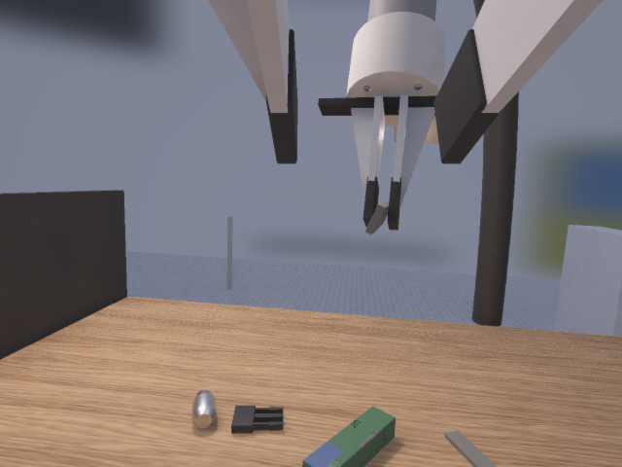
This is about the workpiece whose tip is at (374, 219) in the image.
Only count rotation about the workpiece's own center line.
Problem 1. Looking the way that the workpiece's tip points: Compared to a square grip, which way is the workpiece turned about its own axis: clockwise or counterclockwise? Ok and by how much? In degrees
22° counterclockwise
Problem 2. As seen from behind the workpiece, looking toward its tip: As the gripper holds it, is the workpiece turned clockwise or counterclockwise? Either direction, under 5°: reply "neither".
counterclockwise
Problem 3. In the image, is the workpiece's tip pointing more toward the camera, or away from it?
toward
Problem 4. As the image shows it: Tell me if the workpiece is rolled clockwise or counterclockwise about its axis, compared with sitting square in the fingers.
clockwise
